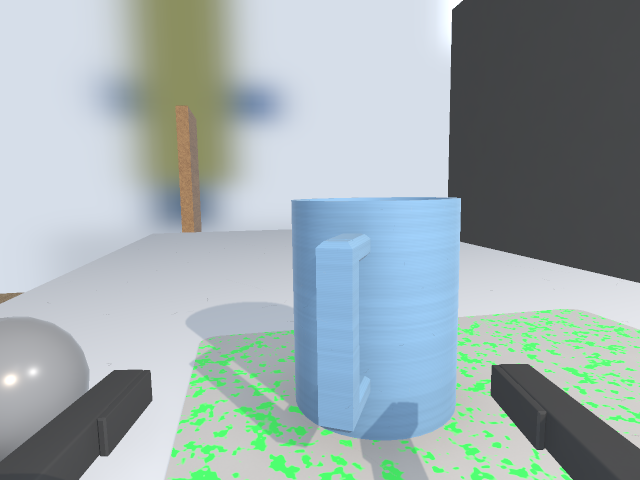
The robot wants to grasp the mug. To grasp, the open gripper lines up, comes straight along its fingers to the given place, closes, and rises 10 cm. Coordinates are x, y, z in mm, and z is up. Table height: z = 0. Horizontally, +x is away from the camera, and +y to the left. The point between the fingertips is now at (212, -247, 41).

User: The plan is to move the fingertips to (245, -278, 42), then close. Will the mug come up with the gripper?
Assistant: Yes.
